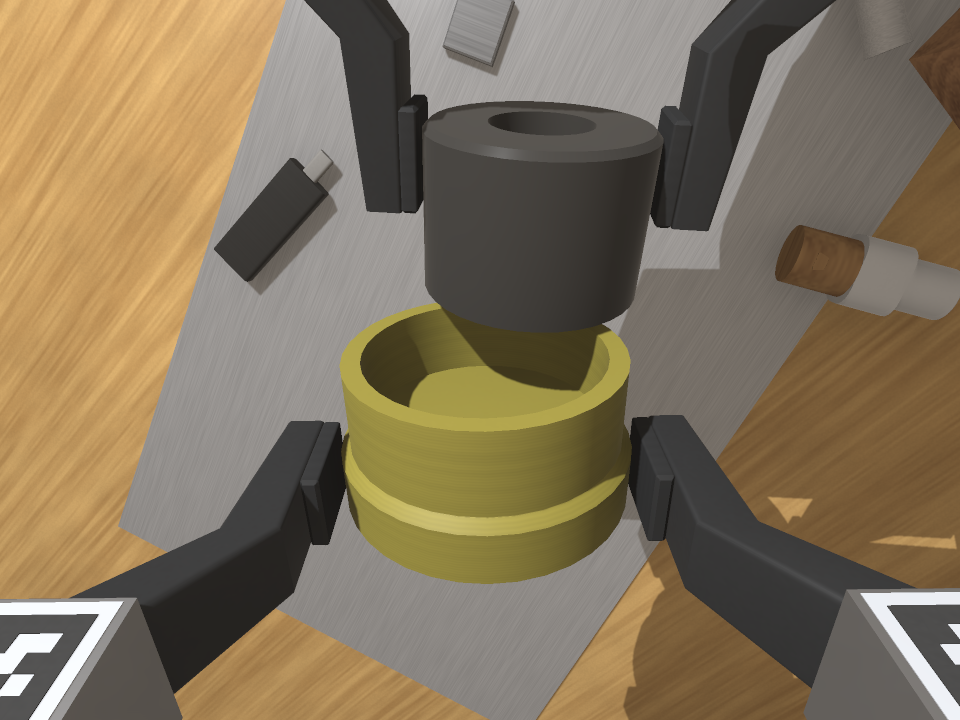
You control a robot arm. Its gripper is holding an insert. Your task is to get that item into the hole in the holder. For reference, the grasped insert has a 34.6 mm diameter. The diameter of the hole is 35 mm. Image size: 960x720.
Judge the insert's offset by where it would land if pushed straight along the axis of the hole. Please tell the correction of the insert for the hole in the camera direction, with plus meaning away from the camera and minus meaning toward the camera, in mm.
-19 mm

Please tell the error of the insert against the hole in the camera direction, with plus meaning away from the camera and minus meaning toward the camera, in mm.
+19 mm

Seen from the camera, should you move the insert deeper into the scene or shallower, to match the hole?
Shallower

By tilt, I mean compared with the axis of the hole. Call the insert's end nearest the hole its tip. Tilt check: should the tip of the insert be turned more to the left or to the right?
right

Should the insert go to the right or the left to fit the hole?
It should go to the left.

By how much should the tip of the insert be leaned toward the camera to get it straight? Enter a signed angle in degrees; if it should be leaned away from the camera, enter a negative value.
5°
